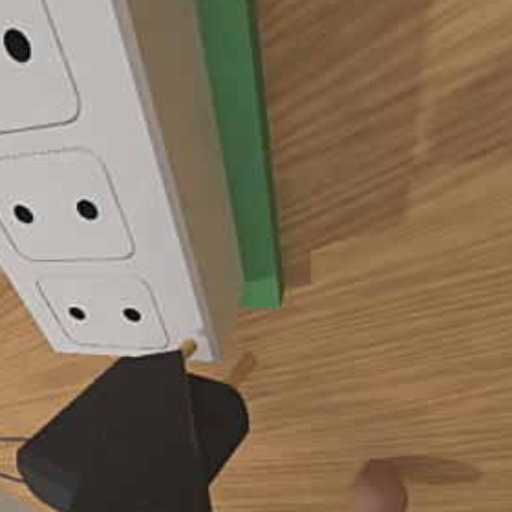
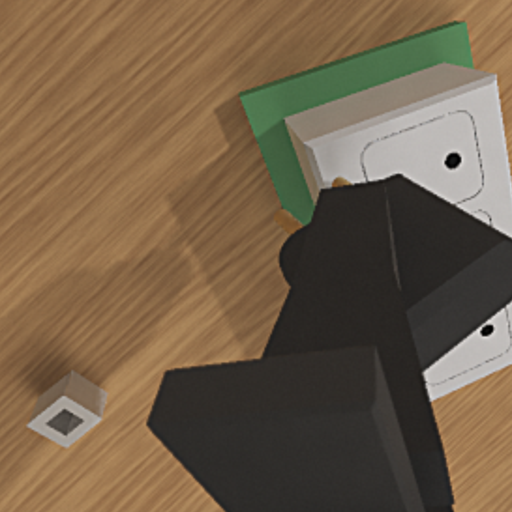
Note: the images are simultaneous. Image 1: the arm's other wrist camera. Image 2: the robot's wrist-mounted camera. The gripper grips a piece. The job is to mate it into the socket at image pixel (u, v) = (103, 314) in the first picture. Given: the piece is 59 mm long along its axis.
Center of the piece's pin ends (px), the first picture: (220,350)
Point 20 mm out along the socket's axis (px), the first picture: (77,364)
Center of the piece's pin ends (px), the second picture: (309,198)
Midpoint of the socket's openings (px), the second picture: (425,171)
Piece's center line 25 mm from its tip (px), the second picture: (360,239)
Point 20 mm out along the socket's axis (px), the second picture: (455,192)
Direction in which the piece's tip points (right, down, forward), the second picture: [-0.58, -0.42, 0.70]
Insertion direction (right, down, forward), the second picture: [-0.30, -0.37, 0.88]
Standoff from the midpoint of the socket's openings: 5.6 mm
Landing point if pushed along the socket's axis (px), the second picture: (305,192)
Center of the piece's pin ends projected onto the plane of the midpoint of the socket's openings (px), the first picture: (225,335)
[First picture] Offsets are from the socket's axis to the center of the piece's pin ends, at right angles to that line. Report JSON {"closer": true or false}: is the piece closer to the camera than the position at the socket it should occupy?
{"closer": true}
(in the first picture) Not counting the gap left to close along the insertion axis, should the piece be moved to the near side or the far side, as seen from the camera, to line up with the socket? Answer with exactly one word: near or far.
far
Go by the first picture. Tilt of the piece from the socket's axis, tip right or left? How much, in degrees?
19° right
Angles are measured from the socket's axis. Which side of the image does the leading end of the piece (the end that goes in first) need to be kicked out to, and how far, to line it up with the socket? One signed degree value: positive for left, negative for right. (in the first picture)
19°
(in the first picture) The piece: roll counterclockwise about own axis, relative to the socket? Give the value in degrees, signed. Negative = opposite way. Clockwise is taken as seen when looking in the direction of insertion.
2
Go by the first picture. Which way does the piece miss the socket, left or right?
right
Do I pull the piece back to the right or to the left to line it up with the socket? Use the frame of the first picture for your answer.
left
